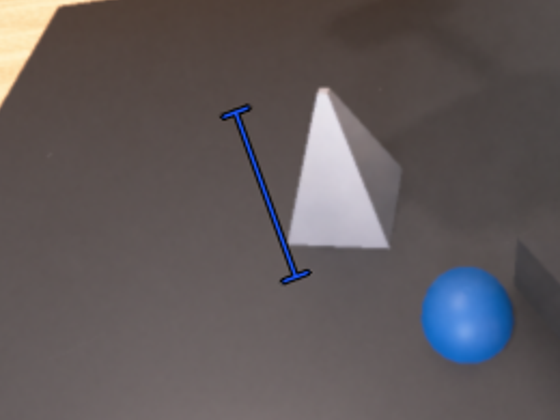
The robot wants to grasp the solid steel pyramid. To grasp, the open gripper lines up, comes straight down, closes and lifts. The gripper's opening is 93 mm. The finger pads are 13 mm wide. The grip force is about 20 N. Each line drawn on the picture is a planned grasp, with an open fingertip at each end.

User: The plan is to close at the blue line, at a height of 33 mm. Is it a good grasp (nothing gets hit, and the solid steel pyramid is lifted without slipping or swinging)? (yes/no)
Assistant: no
